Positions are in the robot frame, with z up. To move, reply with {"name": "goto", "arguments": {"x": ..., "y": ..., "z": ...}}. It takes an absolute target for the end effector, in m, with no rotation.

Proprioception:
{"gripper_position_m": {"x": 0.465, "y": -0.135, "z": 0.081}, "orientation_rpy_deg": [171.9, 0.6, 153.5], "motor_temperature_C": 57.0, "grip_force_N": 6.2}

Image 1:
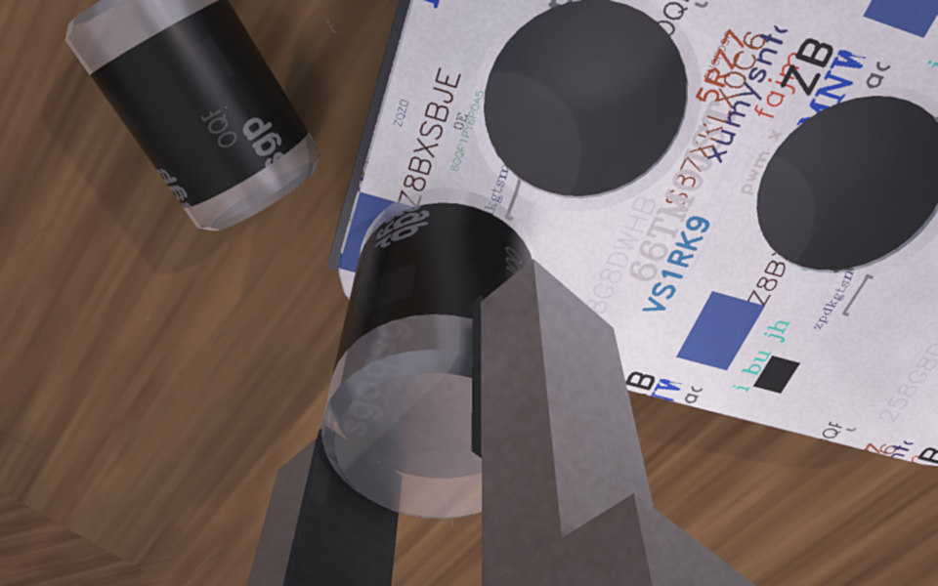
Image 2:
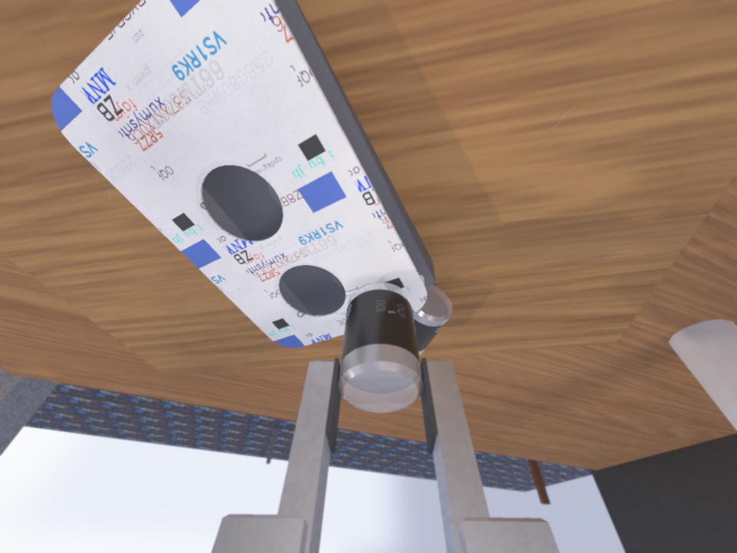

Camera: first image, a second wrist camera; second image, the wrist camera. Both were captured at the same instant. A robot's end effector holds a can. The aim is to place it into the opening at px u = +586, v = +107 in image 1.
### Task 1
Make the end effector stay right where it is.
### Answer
{"name": "goto", "arguments": {"x": 0.465, "y": -0.135, "z": 0.081}}
